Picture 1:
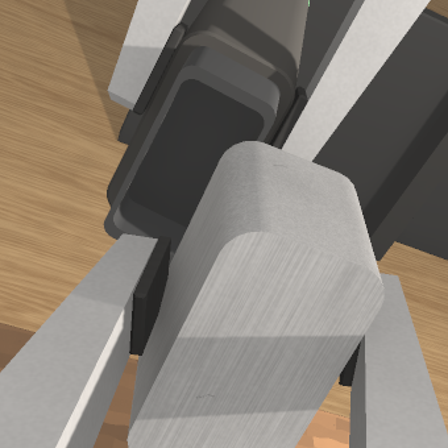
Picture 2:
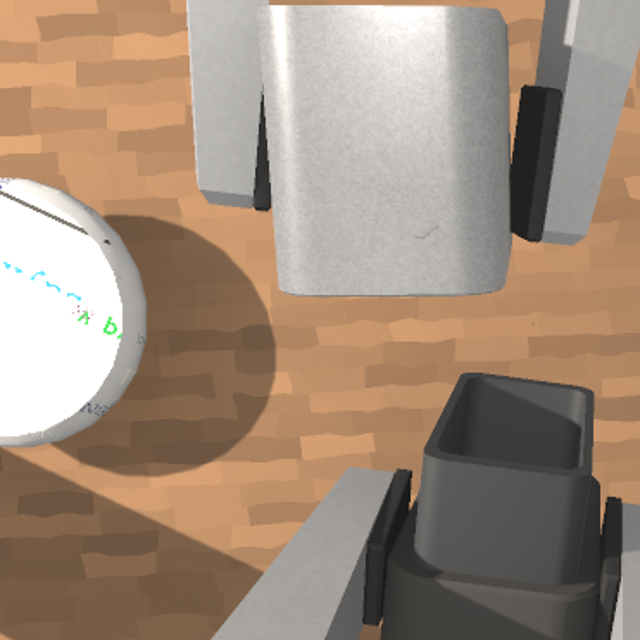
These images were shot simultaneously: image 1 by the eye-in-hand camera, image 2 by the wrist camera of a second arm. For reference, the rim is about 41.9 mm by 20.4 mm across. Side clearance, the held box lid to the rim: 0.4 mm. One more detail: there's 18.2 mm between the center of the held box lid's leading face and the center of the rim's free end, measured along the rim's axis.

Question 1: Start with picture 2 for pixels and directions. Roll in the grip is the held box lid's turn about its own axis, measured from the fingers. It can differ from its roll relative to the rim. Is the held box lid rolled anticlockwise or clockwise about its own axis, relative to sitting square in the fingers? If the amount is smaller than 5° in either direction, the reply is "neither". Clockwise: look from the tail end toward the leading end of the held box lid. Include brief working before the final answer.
Across its leading end, its midline runs from [310, 265] to [509, 264]
Square in the fingers, that would run from [309, 269] to [505, 260]
So it's rolled about 18° clockwise
=> clockwise
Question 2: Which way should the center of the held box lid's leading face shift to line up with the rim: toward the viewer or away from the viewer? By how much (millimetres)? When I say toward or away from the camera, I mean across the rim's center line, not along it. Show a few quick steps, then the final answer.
Picture 2: leading end at [410, 264], rim at [519, 417]
Picture 1: leading end at [247, 263], rim at [186, 172]
Let g be the gap along the axis, d the offset away from picture 2's camera, and s the offset to the right in picture 2
s ≈ -16.6 mm
In picture 2 it looks 18.4 mm out along the axis: 0.96 g + 0.29 d + 0.02 s = 18.4
In picture 1 it looks 11.4 mm out along the axis: 0.43 g + 0.9 d = 11.4
Solving: g = 18.3 mm, d = 3.9 mm
=> toward, 3.9 mm
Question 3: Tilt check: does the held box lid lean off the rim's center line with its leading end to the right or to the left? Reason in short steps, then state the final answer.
Leading end at [410, 264]
30 mm back along its center line: [399, 25]
If it were straight, that would be at [432, 27]
The difference has a component of 32.9 px to the left
At about 8.15 px/mm, that's 32.9 / 8.15 = 4.0 mm
Its tail end leans asin(4.0 / 30) = 8° that way, so its leading end points to the right
=> right
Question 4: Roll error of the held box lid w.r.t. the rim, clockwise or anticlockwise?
anticlockwise
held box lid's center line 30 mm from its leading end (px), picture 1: [251, 368]
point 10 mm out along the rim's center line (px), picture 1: [178, 193]
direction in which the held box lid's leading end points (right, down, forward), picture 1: [-0.11, -0.48, 0.87]
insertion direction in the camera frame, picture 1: [0.01, -0.42, 0.91]
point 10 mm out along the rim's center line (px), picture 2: [527, 346]
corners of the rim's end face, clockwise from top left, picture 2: [462, 370], [594, 388], [592, 479], [419, 456]
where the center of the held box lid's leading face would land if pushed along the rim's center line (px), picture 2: [398, 396]
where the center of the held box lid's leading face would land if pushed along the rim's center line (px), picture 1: [256, 219]
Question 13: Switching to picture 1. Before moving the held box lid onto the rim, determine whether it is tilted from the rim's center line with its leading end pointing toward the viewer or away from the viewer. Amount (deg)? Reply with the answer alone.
toward, 1°
